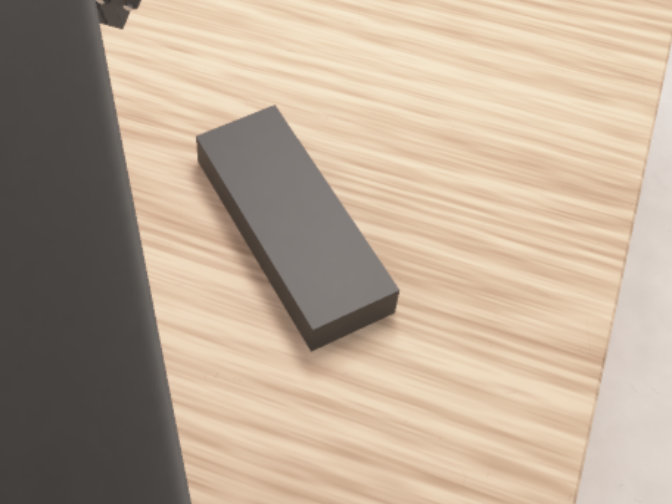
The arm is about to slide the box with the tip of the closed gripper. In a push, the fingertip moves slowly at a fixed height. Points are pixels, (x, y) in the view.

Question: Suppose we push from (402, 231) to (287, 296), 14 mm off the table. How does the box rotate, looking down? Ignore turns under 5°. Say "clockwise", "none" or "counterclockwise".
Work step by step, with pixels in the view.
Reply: In the view, it goes mostly left.
The center of mass is at (292, 221).
The push's line passes below the center of mass.
Pushing left, below the center of mass, turns it clockwise.
Answer: clockwise
